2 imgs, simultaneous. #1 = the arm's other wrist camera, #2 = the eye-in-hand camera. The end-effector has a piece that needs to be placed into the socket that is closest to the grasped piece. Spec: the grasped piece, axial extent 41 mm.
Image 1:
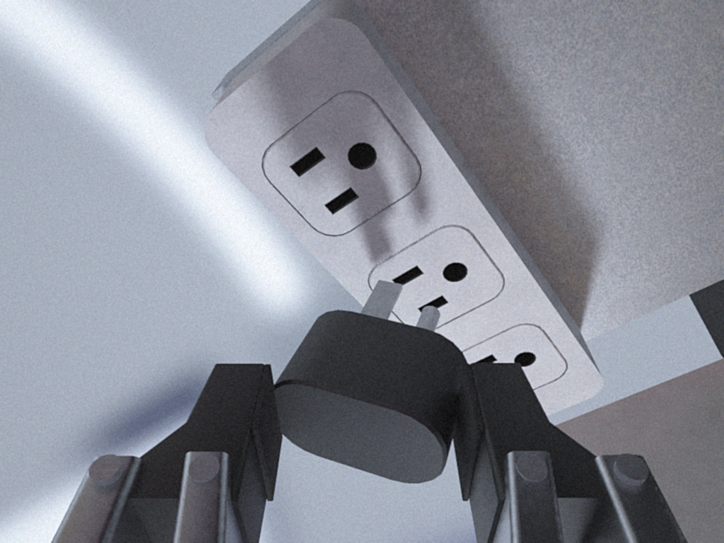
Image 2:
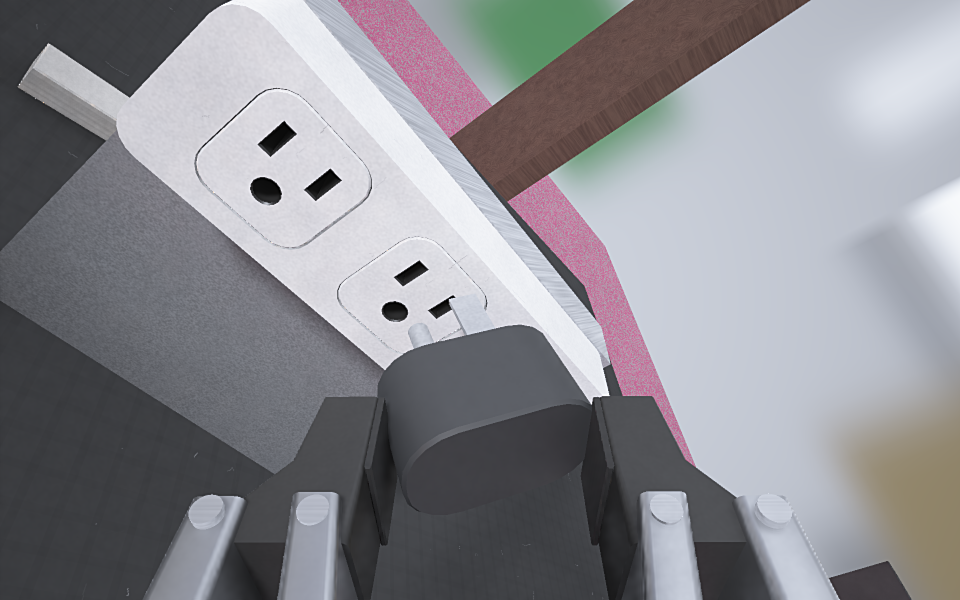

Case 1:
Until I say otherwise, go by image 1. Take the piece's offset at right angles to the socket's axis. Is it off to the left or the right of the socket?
left

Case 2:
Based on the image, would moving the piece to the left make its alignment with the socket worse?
Yes

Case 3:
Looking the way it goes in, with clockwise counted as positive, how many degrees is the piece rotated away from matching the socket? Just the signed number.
+36

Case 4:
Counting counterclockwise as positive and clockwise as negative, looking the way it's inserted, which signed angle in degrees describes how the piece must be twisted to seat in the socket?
36°

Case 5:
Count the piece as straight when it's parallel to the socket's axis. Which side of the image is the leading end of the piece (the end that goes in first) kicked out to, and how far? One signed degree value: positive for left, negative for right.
-19°

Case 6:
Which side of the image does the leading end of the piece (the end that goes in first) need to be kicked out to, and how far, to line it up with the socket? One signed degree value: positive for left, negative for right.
19°

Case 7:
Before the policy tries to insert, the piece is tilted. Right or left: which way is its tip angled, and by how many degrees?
Right, 19 degrees
